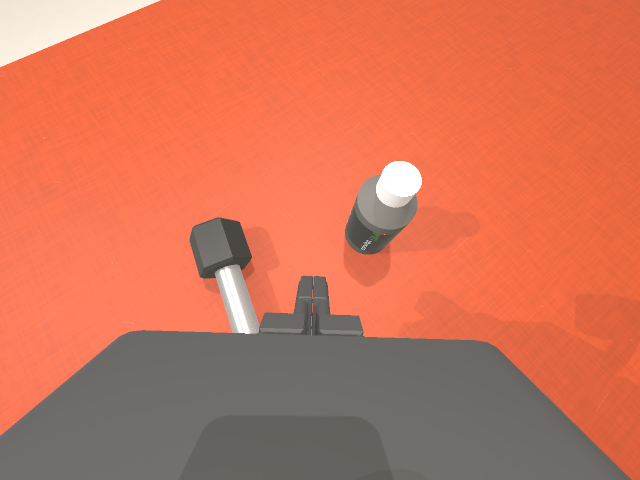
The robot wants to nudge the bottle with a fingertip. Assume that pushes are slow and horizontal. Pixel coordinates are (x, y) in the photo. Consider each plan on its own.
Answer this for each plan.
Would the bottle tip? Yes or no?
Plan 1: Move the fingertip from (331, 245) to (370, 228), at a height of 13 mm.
No
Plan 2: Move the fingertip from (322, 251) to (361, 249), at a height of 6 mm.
No
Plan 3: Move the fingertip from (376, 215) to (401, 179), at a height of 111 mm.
Yes
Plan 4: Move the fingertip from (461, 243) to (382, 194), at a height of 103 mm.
Yes
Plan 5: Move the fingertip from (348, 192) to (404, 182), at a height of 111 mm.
Yes
